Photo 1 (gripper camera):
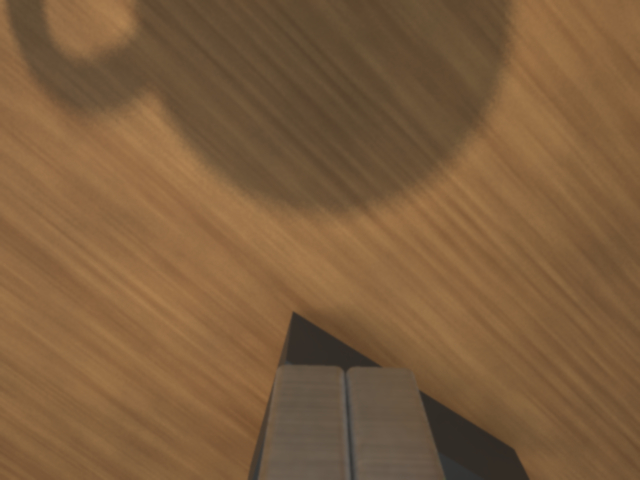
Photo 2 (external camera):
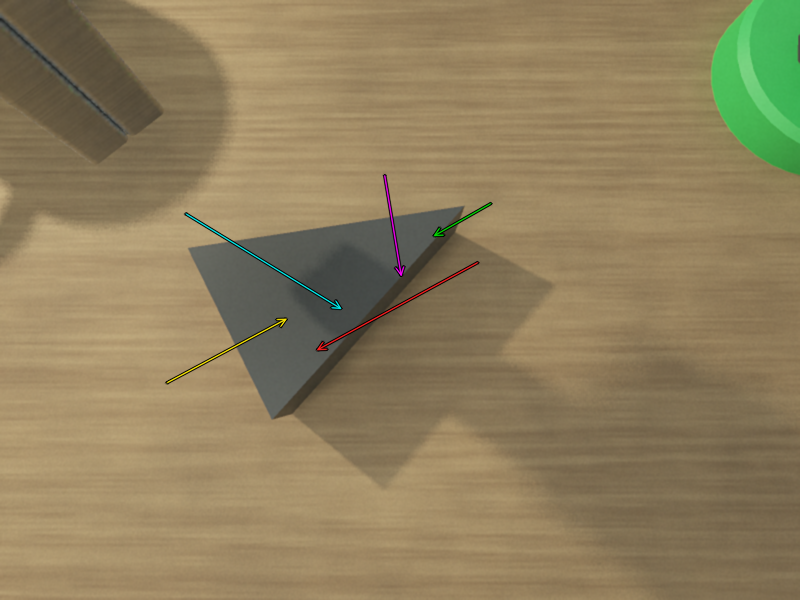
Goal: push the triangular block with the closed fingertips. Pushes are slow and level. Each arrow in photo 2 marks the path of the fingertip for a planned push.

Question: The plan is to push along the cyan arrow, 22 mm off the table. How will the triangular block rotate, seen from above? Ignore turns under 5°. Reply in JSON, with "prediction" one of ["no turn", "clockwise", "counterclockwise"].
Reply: {"prediction": "counterclockwise"}

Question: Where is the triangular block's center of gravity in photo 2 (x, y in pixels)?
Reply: (317, 295)
